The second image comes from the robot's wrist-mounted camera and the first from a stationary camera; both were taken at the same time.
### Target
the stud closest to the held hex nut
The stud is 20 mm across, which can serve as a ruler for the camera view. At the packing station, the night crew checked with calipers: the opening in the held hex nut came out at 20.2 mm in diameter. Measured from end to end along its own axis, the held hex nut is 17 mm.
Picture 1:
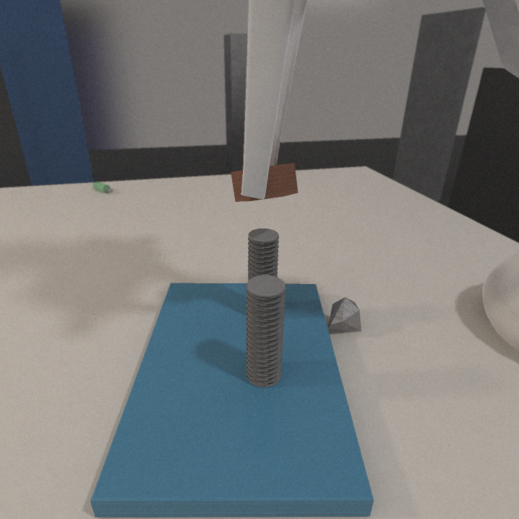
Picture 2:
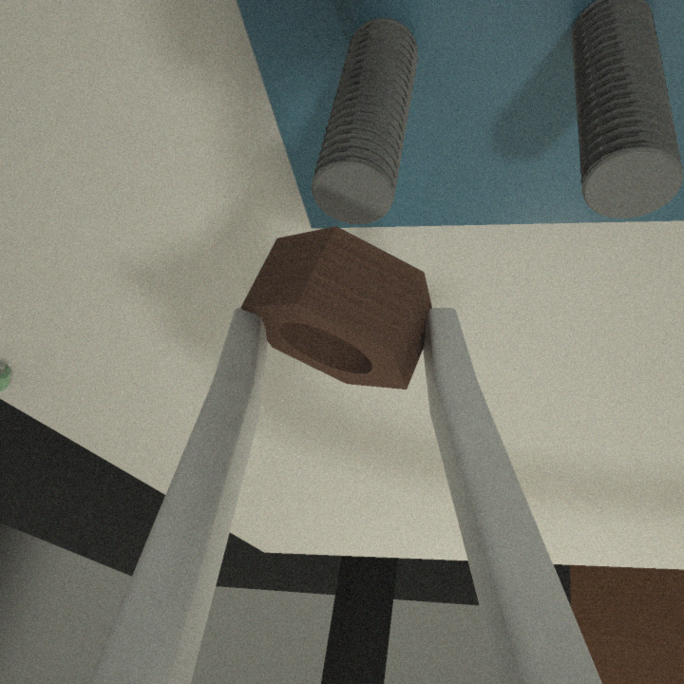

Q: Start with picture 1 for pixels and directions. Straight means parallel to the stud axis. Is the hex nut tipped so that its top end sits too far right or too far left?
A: left

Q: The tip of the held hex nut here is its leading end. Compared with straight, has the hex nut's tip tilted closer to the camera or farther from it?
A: Closer to the camera.

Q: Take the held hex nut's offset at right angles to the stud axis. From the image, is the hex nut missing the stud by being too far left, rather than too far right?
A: No

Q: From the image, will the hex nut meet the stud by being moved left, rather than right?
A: Yes

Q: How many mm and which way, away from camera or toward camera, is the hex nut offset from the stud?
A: 5.6 mm toward the camera.
